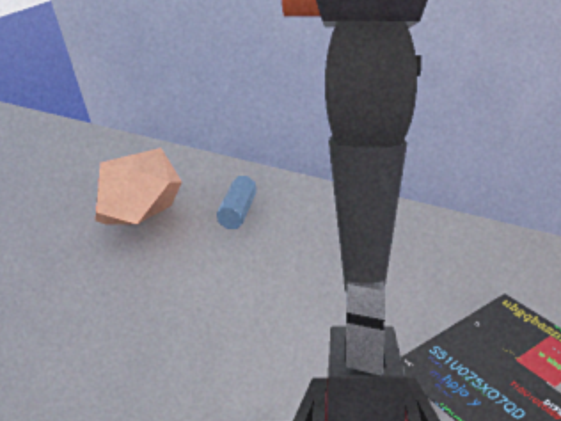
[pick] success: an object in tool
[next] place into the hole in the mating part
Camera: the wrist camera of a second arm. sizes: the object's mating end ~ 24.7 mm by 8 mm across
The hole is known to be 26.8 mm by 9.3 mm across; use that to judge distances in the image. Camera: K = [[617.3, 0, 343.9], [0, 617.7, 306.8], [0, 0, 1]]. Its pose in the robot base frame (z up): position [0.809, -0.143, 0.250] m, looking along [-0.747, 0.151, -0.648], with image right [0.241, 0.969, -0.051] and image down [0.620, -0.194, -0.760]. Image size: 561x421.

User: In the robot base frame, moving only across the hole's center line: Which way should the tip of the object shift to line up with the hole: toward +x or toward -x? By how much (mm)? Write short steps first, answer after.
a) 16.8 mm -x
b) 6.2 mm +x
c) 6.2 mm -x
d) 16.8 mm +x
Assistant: Move to the right ≈ 0.3 mm, along [0.27, 0.96, -0.04]
Move away from the viewer ≈ 7.1 mm, along [-0.89, 0.23, -0.40]
x: 0.3 × 0.27 + 7.1 × -0.89 = -6.2 mm
Answer: c

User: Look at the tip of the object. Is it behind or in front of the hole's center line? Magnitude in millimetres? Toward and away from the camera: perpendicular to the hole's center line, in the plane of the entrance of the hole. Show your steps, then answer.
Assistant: Tip at (362,352), hole at (364,348)
Gap along the axis ≈ 1.6 mm
Pushed straight in, it lands at (362,358)
Its miss has a component of 10.6 px toward the viewer
Scale that way ≈ 1.49 px/mm
Offset = 10.6 / 1.49 = 7.1 mm
Answer: in front, 7.1 mm

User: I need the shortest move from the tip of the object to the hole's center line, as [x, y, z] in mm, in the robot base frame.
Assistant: [-6.2, 2.0, -2.9]

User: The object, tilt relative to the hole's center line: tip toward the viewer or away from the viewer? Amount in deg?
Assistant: away, 4 degrees

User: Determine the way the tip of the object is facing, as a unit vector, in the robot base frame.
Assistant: [0.31, -0.13, -0.94]

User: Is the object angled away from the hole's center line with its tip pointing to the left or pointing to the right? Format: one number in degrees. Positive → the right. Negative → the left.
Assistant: -1

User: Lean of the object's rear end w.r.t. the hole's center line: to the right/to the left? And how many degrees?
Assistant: right, 1 degree

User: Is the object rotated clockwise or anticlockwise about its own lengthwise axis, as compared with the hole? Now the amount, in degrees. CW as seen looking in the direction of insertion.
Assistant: 0 degrees
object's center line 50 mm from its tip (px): (367,133)
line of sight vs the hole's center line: 69 degrees
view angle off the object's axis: 65 degrees
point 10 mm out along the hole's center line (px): (364,309)
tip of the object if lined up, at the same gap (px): (364,342)
